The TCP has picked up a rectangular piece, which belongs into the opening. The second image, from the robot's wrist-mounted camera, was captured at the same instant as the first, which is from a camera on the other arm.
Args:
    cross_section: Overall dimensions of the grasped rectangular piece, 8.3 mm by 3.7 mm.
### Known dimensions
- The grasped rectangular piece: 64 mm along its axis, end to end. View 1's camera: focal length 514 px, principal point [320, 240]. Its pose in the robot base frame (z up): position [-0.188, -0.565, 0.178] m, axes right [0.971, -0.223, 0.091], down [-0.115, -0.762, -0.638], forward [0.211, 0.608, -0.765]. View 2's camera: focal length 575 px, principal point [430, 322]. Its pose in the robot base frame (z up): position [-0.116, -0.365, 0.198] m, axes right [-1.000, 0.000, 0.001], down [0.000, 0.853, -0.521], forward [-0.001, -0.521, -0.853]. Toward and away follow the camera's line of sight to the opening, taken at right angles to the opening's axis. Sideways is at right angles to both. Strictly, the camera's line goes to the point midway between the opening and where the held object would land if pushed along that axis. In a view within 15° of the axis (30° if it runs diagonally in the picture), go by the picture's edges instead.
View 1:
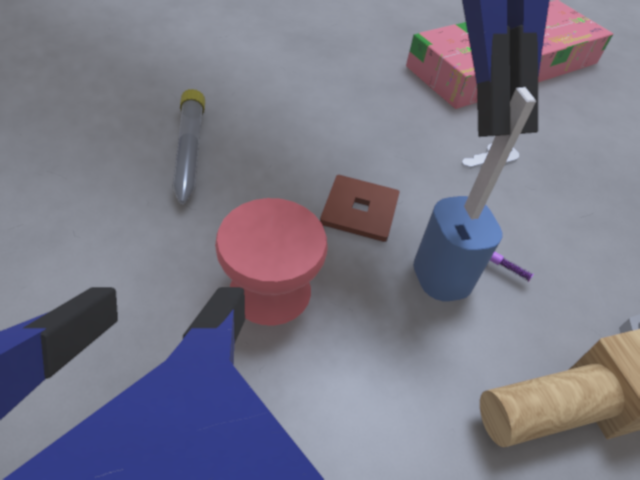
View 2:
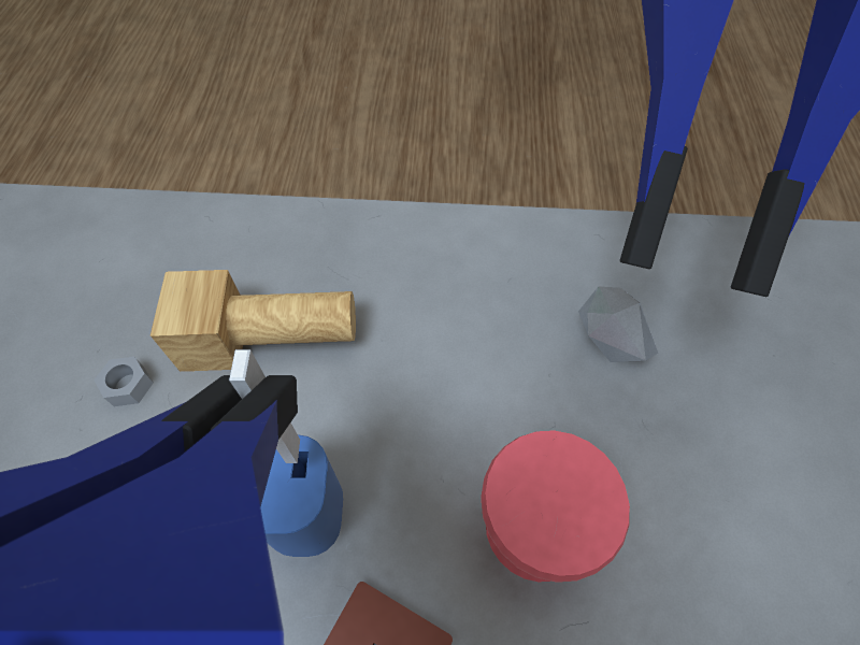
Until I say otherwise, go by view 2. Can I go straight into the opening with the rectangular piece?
Yes. It's lined up and straight, so slide it straight in.
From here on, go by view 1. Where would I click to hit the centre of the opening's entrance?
[462, 232]
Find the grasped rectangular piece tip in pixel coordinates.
[470, 213]
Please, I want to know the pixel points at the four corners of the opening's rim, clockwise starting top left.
[454, 225], [463, 224], [471, 239], [462, 240]
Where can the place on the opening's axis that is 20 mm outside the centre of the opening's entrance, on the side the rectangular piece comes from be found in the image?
[476, 203]
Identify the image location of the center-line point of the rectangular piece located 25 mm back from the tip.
[489, 173]
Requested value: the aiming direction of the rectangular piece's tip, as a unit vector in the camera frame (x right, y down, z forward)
[-0.09, 0.64, 0.76]
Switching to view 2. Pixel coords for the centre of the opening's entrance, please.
[299, 464]
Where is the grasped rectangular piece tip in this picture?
[293, 451]
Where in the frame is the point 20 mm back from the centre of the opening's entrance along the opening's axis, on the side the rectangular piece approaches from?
[288, 445]
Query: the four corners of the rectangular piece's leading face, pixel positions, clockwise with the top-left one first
[290, 441], [298, 441], [296, 462], [288, 462]
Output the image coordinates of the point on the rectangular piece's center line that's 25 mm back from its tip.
[276, 424]
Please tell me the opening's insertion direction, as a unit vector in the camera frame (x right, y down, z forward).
[0.00, 0.52, 0.85]
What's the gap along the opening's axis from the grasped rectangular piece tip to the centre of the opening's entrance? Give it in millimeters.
13 mm
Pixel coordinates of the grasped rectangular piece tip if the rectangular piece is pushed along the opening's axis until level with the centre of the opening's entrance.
[301, 464]
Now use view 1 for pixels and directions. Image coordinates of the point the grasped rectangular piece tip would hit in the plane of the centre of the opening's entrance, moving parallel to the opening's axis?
[461, 232]
